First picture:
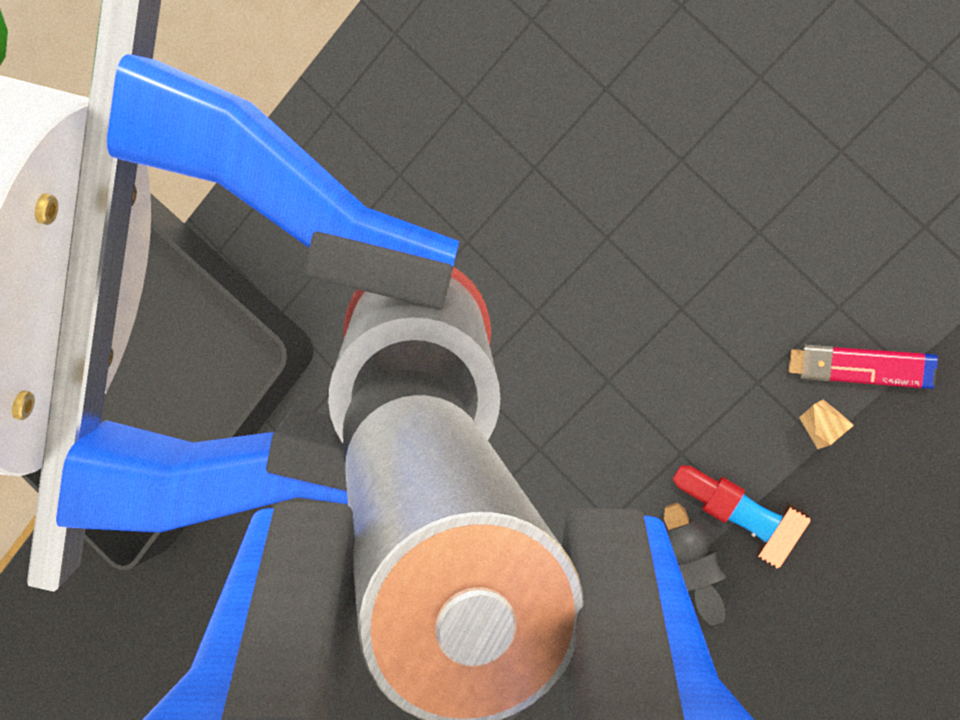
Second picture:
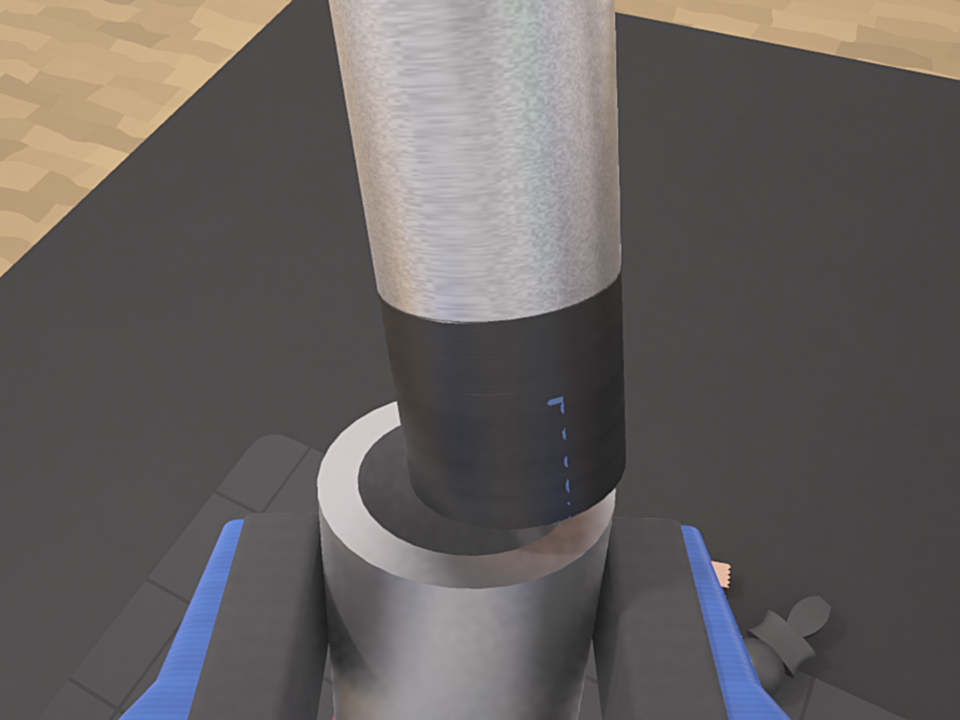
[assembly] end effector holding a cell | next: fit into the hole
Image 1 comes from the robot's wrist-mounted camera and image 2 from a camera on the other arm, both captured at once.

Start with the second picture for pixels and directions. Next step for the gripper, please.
Swing the cell's back end 9 deg right and 4 deg toward the camera, pivoting on its tip. Shift the cell 4.8 mm left. Then slide it straight in.
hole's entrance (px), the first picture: (414, 400)
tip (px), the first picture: (405, 430)
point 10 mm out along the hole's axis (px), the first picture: (414, 421)
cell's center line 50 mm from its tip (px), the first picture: (445, 541)
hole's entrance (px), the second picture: (467, 476)
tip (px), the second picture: (516, 462)
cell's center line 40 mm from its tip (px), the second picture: (474, 26)
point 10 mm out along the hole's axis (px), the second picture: (471, 393)
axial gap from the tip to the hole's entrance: 2.4 mm
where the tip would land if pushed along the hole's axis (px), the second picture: (515, 481)
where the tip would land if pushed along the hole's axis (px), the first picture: (405, 425)
